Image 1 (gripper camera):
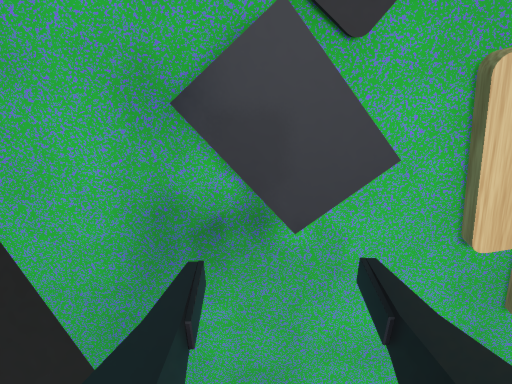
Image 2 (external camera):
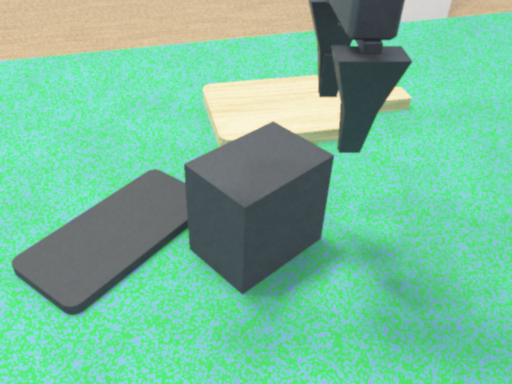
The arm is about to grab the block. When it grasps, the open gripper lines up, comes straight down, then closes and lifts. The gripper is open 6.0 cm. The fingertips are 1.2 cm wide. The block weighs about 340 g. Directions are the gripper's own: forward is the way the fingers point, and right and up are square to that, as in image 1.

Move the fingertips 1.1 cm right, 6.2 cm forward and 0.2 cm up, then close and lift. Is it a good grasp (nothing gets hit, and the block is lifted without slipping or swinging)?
No.

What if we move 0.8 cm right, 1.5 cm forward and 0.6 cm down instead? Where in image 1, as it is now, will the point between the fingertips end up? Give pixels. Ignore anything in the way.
(295, 259)

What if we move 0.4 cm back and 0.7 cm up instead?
(282, 263)

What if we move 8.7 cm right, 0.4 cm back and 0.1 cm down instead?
(508, 275)
